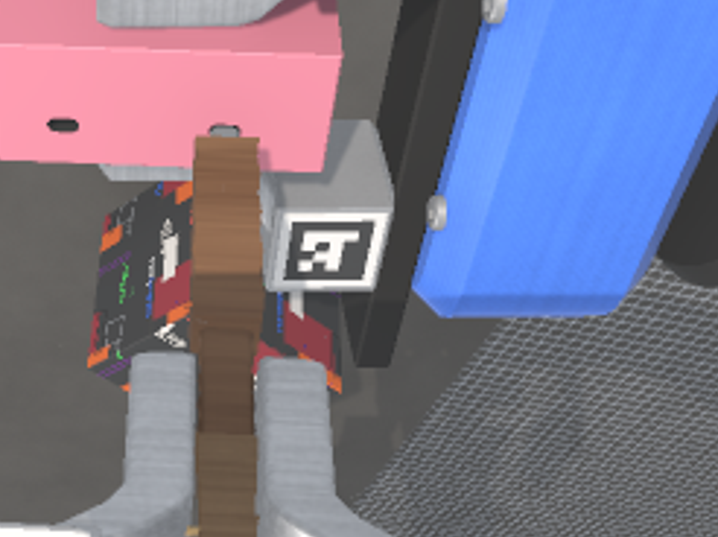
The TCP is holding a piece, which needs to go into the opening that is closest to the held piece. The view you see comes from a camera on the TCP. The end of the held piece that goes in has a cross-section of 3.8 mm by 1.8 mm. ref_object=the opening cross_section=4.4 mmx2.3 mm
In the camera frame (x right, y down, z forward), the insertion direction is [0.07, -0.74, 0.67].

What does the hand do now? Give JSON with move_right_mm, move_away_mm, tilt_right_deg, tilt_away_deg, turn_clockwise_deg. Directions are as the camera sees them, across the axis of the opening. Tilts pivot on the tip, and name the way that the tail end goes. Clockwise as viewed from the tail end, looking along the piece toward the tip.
{"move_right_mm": 0.0, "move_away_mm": 0.0, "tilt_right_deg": 0, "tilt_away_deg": 0, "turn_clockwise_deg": 0}

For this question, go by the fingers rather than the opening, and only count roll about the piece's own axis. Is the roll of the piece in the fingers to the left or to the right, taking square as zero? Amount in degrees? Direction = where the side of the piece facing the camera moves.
Unclear from this view: probably between 22° left and 8° right. A closer look or another angle would help.

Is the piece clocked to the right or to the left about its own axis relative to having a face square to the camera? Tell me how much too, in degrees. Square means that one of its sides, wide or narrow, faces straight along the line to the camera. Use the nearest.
Can't tell exactly from this view: somewhere between 1° left and 29° right. A closer look or another angle would help.
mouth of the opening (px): [225, 131]
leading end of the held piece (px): [225, 132]
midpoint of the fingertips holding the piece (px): [224, 381]
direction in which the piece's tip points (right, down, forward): [0.07, -0.74, 0.67]
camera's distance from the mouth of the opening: 16.4 cm
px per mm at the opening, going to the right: 7.6

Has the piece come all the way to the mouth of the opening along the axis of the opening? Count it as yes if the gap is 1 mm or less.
yes
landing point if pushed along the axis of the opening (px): [225, 131]
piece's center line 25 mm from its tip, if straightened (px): [225, 264]
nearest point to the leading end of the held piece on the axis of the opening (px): [225, 132]
